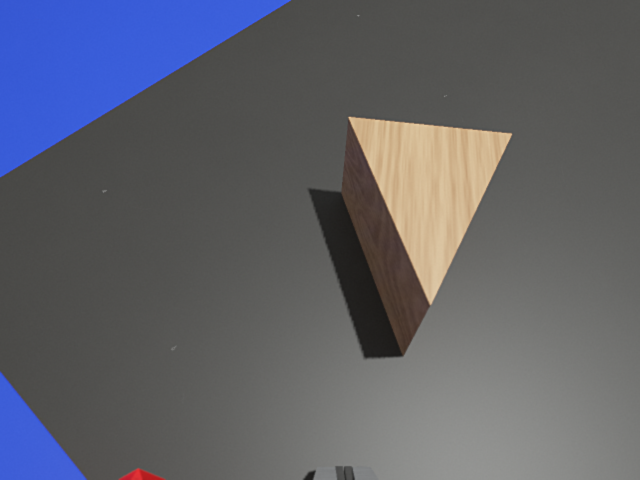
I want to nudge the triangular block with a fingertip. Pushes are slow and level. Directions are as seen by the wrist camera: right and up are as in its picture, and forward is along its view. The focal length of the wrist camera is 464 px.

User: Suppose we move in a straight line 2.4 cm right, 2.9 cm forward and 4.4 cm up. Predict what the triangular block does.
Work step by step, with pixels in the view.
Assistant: The push goes from [343, 473] to [408, 305].
In the view, it goes mostly up.
The center of mass is at [416, 214]. Projected to the push's height, it's at [408, 239].
The push's line passes right of the center of mass.
Pushing up, right of the center of mass, turns it counterclockwise.
Answer: It slides, and turns counterclockwise by about 10° (seen from above).

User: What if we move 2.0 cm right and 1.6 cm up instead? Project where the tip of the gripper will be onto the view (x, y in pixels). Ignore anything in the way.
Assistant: [412, 418]

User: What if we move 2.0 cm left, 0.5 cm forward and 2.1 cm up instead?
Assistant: [275, 392]
